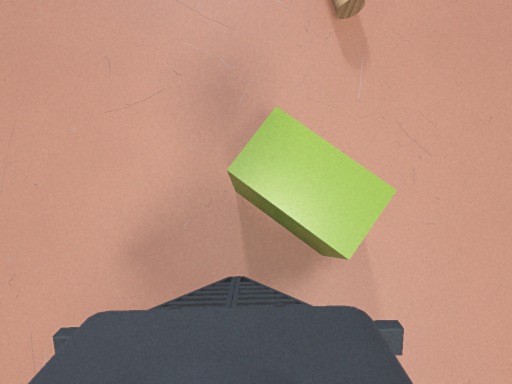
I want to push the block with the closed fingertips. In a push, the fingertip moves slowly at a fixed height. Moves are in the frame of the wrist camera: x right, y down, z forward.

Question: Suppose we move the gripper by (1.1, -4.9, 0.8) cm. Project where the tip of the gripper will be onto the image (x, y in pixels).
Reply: (260, 176)

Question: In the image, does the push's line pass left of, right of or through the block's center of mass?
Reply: Left of it

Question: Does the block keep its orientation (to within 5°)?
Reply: No.

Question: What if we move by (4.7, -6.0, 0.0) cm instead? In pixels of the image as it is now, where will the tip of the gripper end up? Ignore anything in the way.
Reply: (337, 153)
